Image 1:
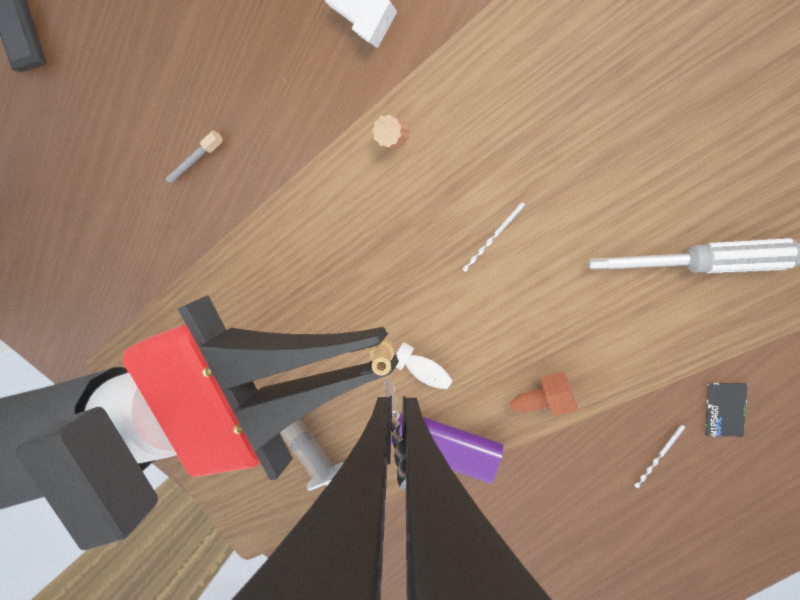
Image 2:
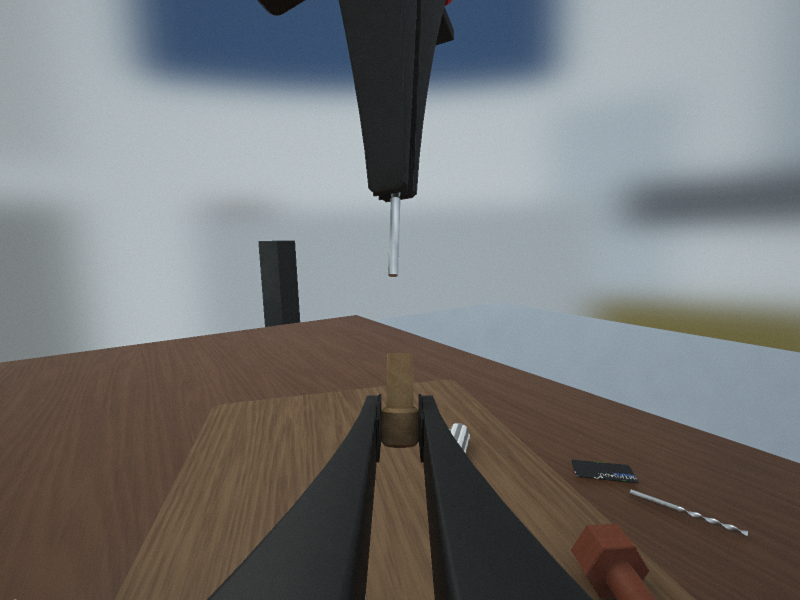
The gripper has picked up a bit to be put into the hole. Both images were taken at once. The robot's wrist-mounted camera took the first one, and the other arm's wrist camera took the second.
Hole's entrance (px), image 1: (381, 366)
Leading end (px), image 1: (388, 381)
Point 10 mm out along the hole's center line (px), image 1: (381, 375)
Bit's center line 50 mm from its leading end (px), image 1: (402, 466)
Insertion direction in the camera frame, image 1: [-0.04, -0.21, 0.98]
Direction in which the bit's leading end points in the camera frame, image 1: [-0.09, -0.22, 0.97]
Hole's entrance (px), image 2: (400, 353)
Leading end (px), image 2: (393, 276)
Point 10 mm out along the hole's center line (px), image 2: (400, 318)
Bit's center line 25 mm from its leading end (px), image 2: (395, 199)
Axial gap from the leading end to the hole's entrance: 23.4 mm
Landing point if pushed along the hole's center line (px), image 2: (392, 353)
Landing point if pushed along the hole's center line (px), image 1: (388, 358)
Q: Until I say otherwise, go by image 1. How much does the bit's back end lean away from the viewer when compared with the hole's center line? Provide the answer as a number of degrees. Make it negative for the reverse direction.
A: 0
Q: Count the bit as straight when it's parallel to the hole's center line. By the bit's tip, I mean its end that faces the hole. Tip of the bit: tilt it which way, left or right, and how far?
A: 3° to the right
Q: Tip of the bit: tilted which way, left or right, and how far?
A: 3° to the left
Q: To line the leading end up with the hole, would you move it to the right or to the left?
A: Left
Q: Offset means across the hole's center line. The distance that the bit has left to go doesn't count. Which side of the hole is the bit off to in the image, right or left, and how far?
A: Right, 2.8 mm
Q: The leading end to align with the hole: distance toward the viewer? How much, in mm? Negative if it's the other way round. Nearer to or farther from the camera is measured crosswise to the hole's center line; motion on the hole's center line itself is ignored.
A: -3.5
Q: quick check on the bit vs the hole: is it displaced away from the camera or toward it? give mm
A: toward the camera, 3.5 mm
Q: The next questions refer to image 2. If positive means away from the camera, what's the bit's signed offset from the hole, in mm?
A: +4.0 mm
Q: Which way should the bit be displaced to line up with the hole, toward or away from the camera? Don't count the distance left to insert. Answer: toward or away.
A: toward
